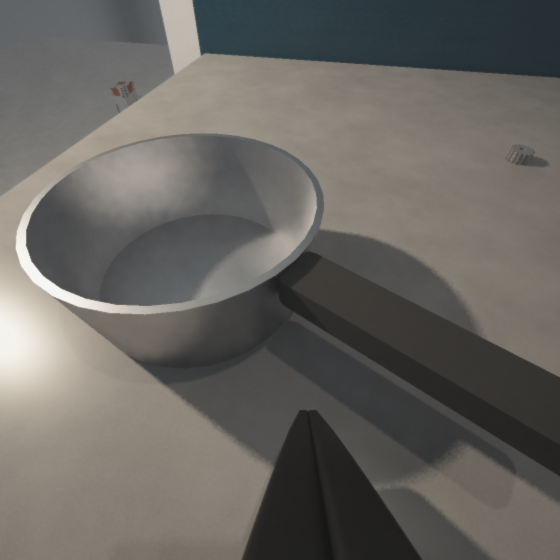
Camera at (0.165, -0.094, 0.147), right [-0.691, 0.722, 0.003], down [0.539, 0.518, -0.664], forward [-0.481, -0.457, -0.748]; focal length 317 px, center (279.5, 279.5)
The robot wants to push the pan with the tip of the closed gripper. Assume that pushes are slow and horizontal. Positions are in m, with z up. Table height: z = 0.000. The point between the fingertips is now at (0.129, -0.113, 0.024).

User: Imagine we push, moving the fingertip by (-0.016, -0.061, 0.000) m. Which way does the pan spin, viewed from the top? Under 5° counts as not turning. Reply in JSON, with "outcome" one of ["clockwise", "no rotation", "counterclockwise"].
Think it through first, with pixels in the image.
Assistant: The push goes from (307, 421) to (233, 304).
In the image, it goes mostly up.
The center of mass is at (203, 256). Projected to the push's height, it's at (202, 252).
The push's line passes through the center of mass.
Pushing up, through the center of mass, slides it with almost no turn.
Answer: {"outcome": "no rotation"}

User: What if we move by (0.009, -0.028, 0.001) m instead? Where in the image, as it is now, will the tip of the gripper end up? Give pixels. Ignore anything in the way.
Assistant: (237, 385)

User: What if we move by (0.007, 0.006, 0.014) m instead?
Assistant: (309, 436)

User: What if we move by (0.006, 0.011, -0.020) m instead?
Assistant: (314, 469)

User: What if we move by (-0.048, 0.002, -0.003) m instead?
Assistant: (379, 344)

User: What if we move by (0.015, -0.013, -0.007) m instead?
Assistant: (255, 432)
